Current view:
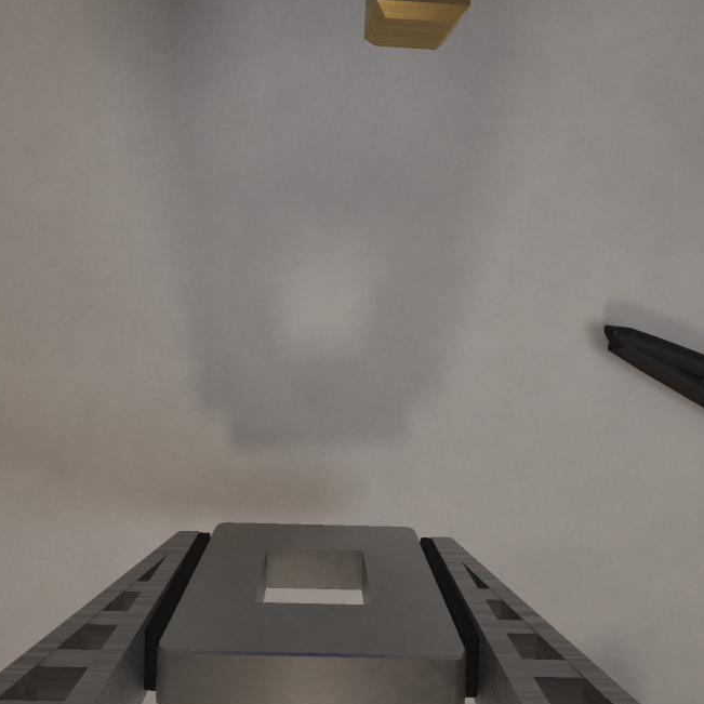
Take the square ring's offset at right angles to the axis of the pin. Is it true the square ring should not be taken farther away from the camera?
Yes
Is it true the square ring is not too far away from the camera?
No
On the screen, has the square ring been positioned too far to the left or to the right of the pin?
It has been positioned too far to the left.
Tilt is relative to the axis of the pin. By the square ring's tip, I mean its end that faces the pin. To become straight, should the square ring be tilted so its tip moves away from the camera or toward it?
It should be tilted so its tip moves toward the camera.
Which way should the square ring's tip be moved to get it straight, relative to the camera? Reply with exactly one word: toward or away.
toward
